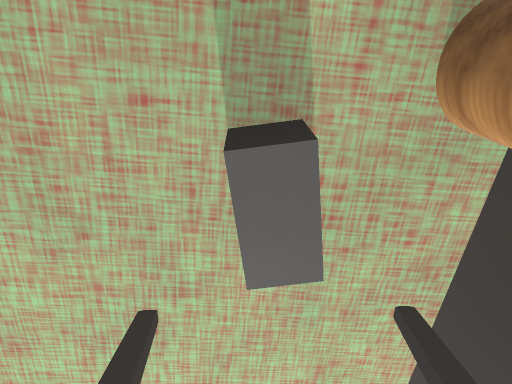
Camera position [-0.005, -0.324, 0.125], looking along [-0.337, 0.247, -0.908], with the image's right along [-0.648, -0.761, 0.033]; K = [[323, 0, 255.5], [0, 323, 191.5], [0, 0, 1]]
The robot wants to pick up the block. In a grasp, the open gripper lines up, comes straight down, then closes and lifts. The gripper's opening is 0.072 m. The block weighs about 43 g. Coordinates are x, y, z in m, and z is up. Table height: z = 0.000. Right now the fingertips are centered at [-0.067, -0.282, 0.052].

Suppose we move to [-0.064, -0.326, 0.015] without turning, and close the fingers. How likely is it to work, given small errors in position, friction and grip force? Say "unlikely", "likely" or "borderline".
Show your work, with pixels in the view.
Open fingertips: [256, 172] and [448, 172]
Their height above the table: 0.015 m
Way in: a finger hits the block at [244, 193].
Answer: unlikely
